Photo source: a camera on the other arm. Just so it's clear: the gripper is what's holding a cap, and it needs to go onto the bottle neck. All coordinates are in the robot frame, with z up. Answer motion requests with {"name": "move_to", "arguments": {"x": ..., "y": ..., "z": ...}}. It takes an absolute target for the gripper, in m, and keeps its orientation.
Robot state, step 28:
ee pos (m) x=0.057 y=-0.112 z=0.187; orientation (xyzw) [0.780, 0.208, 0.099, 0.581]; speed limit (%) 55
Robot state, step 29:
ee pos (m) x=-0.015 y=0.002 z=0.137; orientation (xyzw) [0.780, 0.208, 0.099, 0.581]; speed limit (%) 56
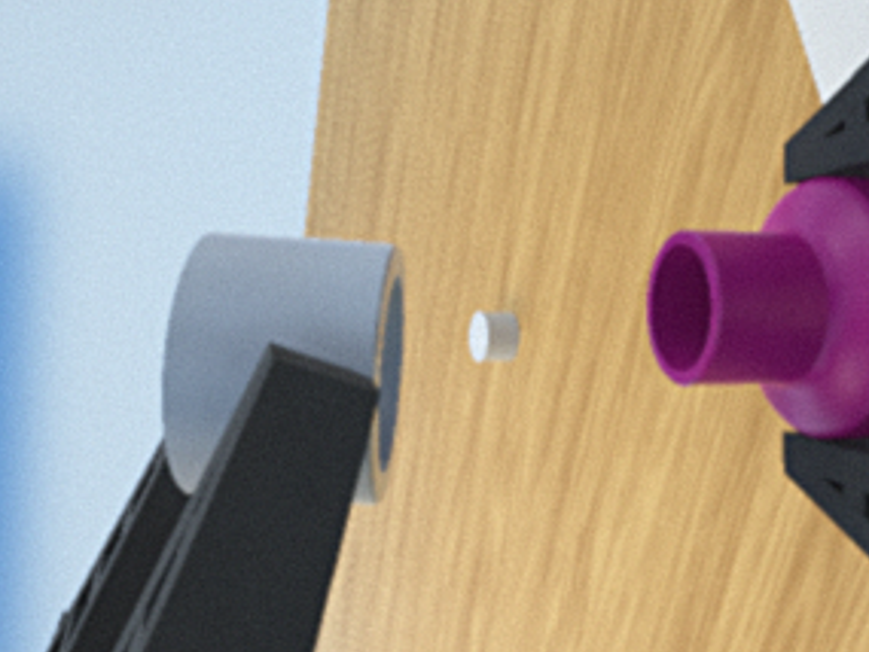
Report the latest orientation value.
[0.780, 0.208, 0.099, 0.581]

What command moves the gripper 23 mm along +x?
{"name": "move_to", "arguments": {"x": 0.008, "y": 0.002, "z": 0.137}}
